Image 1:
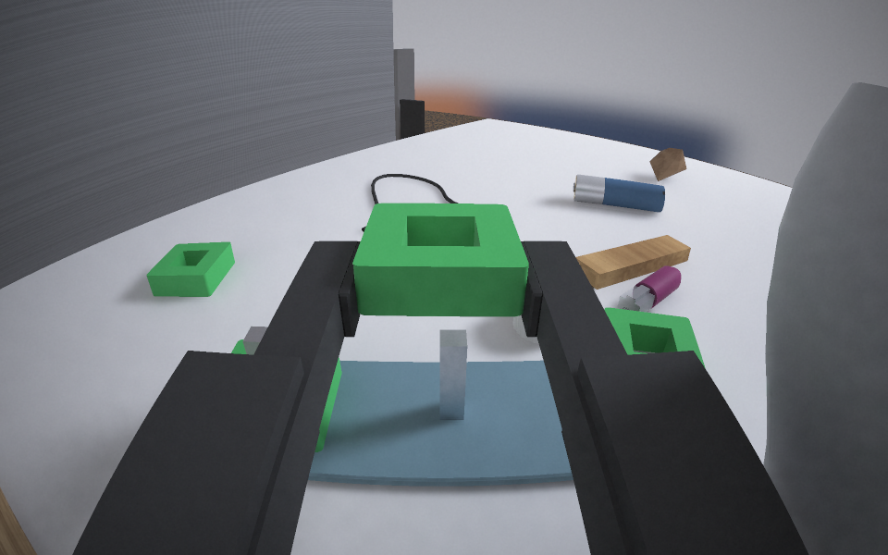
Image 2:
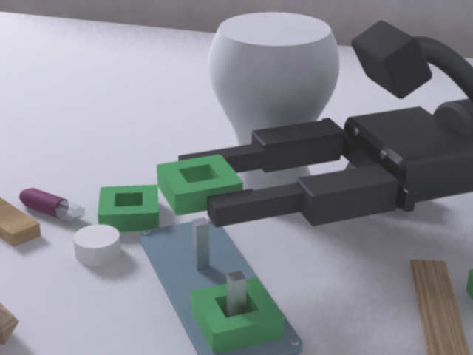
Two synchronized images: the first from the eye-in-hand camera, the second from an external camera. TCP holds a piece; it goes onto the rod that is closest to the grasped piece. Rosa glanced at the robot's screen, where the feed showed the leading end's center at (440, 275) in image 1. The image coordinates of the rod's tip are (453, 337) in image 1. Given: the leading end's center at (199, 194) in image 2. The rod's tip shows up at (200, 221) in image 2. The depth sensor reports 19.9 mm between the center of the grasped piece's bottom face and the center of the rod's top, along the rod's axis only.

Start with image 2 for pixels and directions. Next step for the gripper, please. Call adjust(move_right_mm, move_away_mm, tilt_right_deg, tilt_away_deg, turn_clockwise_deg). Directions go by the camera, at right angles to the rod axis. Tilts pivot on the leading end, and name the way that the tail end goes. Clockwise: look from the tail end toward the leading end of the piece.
adjust(0.3, 4.0, 0, 0, 0)
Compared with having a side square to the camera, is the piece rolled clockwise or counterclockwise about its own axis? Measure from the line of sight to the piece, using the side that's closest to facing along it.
Counterclockwise
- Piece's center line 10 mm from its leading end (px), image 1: (440, 241)
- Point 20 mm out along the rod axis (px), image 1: (454, 277)
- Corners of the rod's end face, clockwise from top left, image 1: (439, 329), (466, 329), (467, 346), (439, 346)
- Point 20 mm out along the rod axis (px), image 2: (199, 190)
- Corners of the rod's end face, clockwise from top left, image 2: (191, 219), (204, 217), (209, 223), (196, 225)
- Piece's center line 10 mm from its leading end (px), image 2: (199, 178)
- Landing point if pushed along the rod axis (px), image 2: (200, 225)
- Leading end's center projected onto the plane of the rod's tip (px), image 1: (440, 334)
